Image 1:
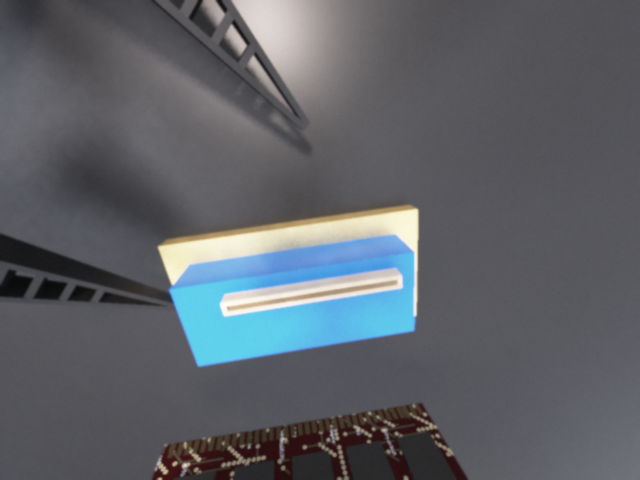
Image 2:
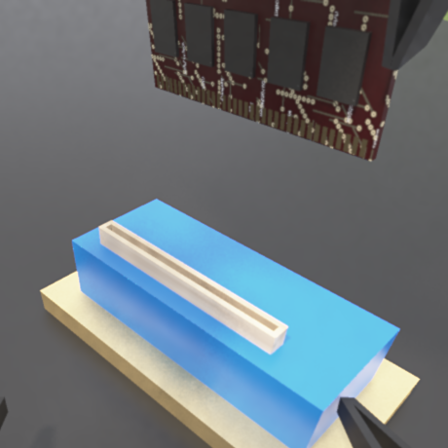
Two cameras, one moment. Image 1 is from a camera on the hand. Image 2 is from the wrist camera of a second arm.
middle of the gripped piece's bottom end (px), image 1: (302, 423)
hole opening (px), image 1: (313, 295)
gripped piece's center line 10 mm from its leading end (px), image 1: (305, 459)
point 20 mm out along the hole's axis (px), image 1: (317, 325)
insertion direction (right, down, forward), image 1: [-0.10, -0.36, 0.93]
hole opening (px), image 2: (182, 271)
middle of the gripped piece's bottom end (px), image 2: (245, 117)
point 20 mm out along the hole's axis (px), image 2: (185, 216)
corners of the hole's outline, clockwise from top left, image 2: (106, 227), (112, 224), (278, 326), (272, 330)
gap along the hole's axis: 47.0 mm
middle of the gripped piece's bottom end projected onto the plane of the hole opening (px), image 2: (226, 266)
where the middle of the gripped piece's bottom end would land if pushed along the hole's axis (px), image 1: (298, 321)
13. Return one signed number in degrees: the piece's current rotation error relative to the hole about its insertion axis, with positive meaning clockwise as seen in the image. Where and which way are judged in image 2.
6
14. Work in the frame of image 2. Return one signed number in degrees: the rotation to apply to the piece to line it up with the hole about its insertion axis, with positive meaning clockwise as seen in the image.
-6
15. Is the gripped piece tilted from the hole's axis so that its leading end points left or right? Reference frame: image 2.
right
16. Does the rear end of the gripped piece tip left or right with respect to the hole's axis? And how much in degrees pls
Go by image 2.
left, 6°
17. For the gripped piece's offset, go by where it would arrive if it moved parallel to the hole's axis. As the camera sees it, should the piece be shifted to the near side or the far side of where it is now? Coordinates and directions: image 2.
the near side
